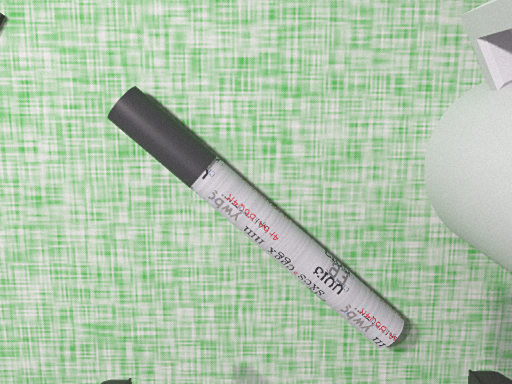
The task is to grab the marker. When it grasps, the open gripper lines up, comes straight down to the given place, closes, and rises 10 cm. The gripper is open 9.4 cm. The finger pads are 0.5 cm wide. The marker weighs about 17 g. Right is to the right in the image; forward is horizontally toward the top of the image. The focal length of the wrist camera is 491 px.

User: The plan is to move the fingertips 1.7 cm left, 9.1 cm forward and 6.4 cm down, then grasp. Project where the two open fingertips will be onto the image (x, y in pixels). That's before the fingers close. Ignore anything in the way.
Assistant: (118, 67) and (369, 60)

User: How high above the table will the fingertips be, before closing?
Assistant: 0.6 cm

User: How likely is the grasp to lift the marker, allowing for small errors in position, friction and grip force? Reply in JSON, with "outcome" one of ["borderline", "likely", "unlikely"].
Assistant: {"outcome": "unlikely"}
